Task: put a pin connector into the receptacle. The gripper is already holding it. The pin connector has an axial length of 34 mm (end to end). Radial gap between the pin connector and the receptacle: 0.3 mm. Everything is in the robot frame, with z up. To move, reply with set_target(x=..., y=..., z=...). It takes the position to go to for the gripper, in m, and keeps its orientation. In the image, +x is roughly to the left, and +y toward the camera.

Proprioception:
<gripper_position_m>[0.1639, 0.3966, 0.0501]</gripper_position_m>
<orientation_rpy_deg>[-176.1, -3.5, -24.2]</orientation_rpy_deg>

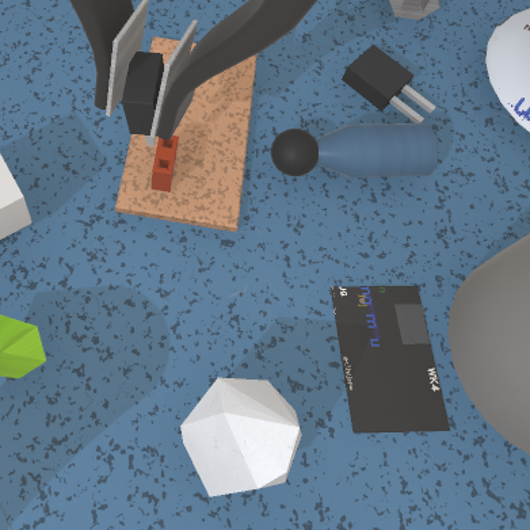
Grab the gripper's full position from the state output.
[0.1639, 0.3966, 0.0501]

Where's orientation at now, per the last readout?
[-176.1, -3.5, -24.2]

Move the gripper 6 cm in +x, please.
set_target(x=0.2239, y=0.3966, z=0.0501)

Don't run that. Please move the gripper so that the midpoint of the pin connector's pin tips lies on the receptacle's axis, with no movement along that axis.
set_target(x=0.1591, y=0.3979, z=0.0501)
